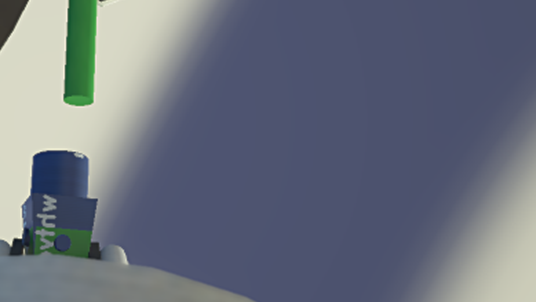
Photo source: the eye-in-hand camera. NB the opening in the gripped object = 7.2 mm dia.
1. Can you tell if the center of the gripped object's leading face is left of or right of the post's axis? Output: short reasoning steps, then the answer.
Leading end at (60, 157), post at (78, 101)
Gap along the axis ≈ 12.6 mm
Pushed straight on, it lands at (63, 102)
Its miss has a component of 15.0 px left
Scale that way ≈ 4.55 px/mm
Offset = 15.0 / 4.55 = 3.3 mm
Answer: Left
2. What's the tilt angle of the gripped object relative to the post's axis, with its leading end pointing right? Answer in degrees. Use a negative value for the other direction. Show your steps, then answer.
Leading end at (60, 157)
20 mm back along its center line: (56, 249)
If it were straight, that would be at (56, 249)
The difference has a component of 0.0 px left
At about 4.79 px/mm, that's 0.0 / 4.79 = 0.0 mm
Its tail end leans asin(0.0 / 20) = 0° that way
Answer: 0
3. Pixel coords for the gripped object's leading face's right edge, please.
(89, 158)
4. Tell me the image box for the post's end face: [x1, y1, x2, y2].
[63, 95, 93, 106]
